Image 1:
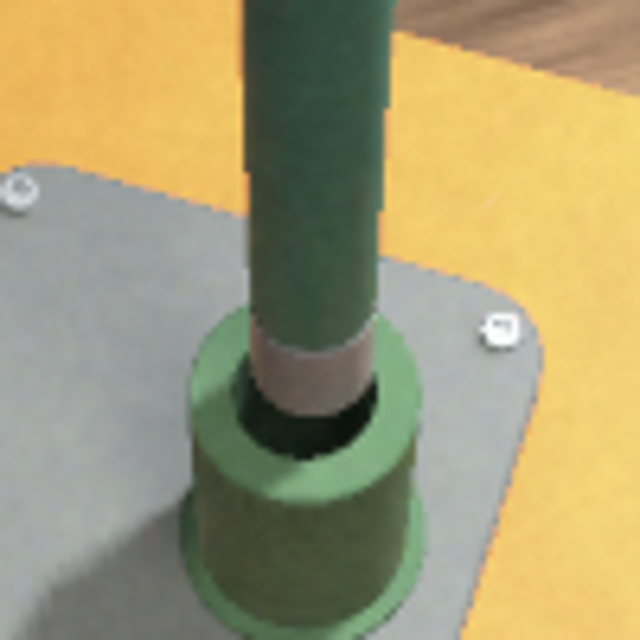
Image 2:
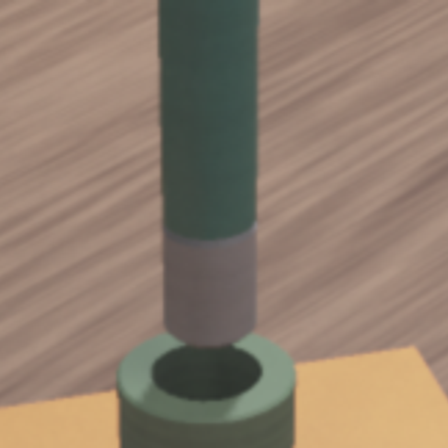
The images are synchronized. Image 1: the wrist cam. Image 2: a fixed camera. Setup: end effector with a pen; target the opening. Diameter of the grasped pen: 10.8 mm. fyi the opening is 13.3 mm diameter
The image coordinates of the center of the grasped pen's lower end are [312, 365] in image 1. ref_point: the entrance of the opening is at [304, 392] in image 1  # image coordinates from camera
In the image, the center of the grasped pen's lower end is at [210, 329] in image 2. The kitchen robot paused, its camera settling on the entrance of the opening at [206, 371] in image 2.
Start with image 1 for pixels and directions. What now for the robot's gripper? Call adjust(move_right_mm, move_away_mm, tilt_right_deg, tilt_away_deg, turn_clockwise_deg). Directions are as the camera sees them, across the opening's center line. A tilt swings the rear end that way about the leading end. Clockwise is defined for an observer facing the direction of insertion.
adjust(-0.7, -0.2, 0, 0, 0)

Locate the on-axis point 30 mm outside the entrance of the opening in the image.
[306, 238]

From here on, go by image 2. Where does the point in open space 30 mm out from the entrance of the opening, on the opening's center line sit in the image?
[205, 134]

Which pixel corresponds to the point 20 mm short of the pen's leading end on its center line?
[209, 171]

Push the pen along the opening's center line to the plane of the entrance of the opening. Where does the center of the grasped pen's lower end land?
[210, 369]

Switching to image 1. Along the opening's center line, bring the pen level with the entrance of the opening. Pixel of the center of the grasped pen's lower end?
[311, 391]
